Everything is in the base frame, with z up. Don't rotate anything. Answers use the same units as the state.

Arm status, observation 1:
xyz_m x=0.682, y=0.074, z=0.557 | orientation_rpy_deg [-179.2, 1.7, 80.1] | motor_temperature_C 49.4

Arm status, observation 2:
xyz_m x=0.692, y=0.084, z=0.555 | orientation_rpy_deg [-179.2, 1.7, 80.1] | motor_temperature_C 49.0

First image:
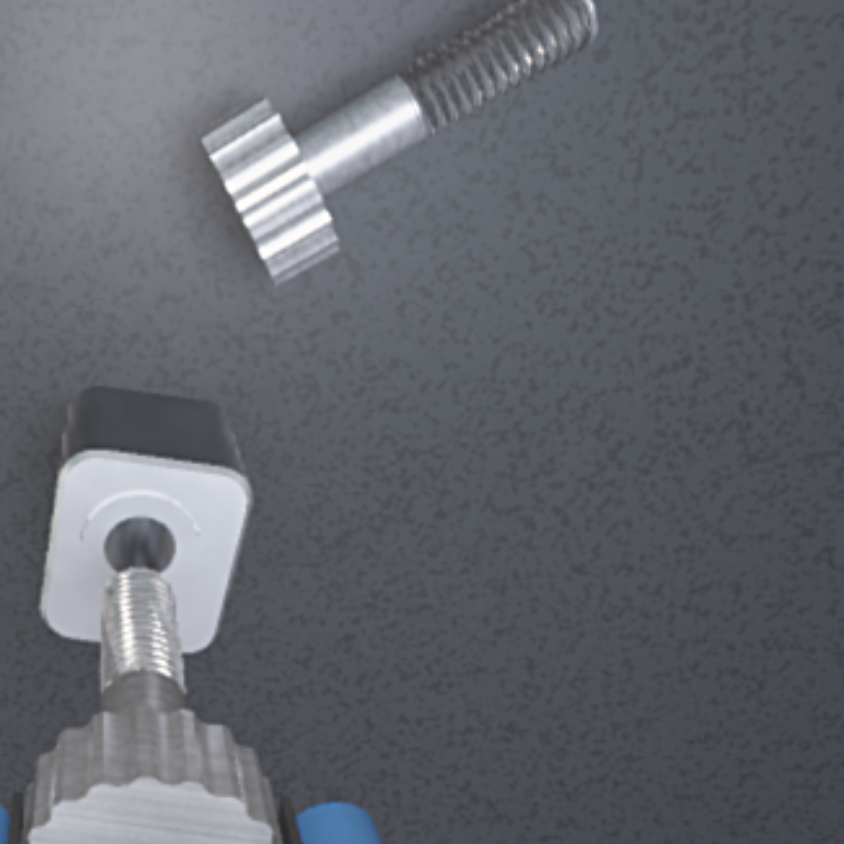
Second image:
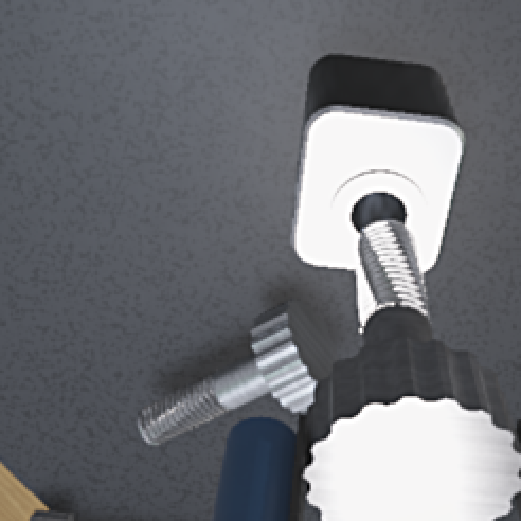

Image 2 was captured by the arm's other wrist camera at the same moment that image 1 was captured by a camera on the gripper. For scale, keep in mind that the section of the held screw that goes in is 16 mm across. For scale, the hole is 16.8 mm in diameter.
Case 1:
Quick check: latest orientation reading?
[-179.2, 1.7, 80.1]
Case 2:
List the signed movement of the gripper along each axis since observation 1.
x=0.010, y=0.010, z=-0.002
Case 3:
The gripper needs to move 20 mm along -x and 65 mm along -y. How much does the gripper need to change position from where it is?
x=-0.020, y=-0.065, z=0.000
